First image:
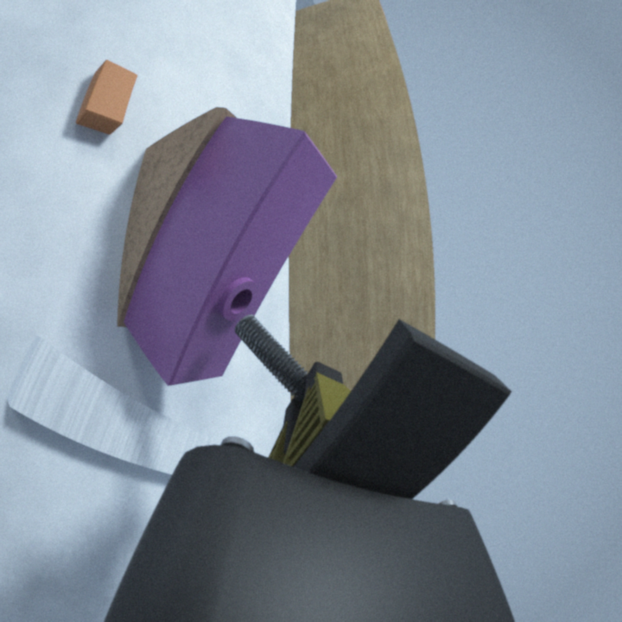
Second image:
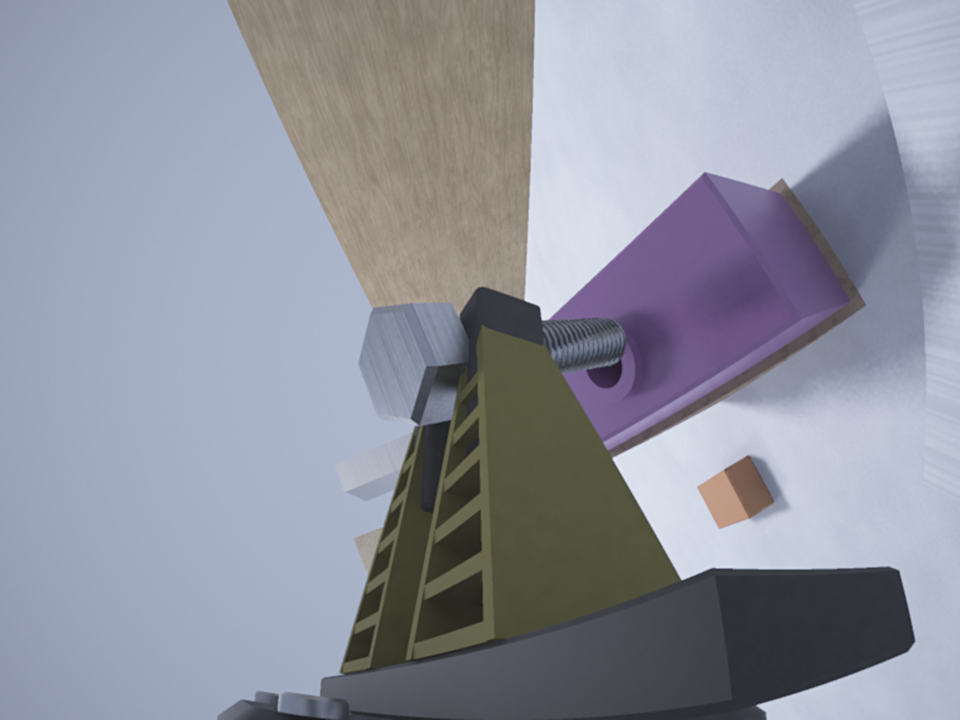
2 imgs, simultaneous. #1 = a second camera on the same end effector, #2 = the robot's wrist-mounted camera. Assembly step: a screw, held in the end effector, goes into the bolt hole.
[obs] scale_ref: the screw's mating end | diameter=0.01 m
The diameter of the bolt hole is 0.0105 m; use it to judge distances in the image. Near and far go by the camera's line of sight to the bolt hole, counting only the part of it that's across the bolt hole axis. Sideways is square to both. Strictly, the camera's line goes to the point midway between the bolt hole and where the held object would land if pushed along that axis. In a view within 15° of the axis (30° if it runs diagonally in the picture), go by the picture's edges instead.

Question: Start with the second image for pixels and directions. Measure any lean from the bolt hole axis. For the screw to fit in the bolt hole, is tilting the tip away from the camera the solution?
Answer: No

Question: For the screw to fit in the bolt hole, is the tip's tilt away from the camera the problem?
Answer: Yes

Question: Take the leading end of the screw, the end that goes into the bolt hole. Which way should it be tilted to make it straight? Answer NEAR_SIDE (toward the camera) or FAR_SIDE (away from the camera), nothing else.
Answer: NEAR_SIDE

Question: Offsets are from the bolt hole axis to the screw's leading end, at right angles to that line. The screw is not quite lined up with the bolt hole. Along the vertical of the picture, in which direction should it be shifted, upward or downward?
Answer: Downward

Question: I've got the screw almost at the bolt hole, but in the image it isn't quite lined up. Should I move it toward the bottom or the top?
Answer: bottom

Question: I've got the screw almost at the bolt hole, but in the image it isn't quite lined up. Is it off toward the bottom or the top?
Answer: top

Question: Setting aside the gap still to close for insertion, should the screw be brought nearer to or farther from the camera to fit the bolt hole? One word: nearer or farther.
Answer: farther

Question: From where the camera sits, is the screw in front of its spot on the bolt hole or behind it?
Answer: in front

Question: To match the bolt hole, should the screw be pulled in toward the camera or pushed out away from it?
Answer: Pushed out

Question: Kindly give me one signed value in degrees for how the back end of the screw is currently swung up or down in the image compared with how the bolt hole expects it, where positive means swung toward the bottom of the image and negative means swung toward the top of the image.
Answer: -3°
